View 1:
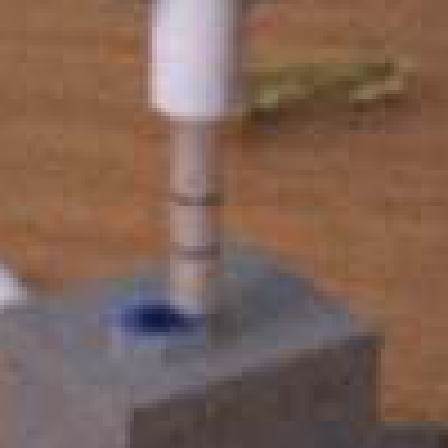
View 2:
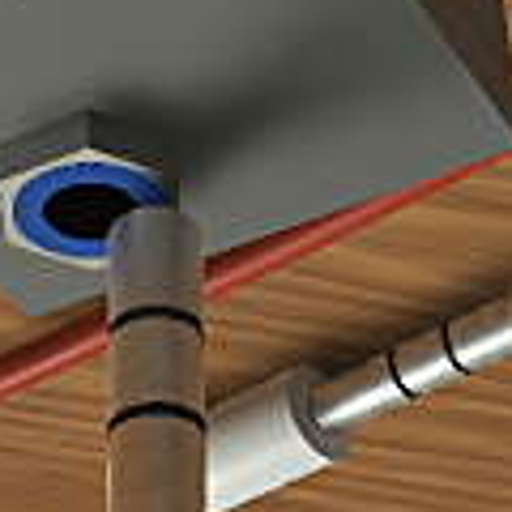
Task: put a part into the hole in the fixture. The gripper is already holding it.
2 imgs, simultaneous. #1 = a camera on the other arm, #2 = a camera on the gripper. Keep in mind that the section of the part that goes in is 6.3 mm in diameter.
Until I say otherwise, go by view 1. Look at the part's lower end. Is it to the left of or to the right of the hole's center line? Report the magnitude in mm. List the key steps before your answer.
Leading end at (195, 308), hole at (161, 319)
Gap along the axis ≈ 1.3 mm
Pushed straight in, it lands at (195, 317)
Its miss has a component of 33.6 px to the right
Scale that way ≈ 7.61 px/mm
Offset = 33.6 / 7.61 = 4.4 mm
So: Right, 4.4 mm
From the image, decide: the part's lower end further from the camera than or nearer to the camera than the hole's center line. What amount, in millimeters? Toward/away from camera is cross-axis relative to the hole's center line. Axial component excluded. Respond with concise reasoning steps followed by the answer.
View 1: leading end at (195, 308), hole at (161, 319)
View 2: leading end at (155, 223), hole at (91, 211)
Let g be the gap along the axis, d the offset away from view 1's camera, and s the offset to the right in view 1
s ≈ 4.4 mm
In view 1 it looks 1.4 mm out along the axis: 0.89 g + 0.46 d = 1.4
In view 2 it looks 0.8 mm out along the axis: 0.8 g - 0.6 d + 0.02 s = 0.8
Solving: g = 1.3 mm, d = 0.5 mm
So: Further, 0.5 mm
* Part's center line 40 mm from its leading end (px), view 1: (201, 27)
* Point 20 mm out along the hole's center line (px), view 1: (164, 181)
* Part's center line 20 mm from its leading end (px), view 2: (157, 474)
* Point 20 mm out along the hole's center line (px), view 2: (89, 459)
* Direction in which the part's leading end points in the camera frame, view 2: [0.00, -0.82, 0.57]
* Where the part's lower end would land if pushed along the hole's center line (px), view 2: (154, 208)
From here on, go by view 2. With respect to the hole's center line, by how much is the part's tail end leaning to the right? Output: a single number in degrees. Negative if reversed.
0
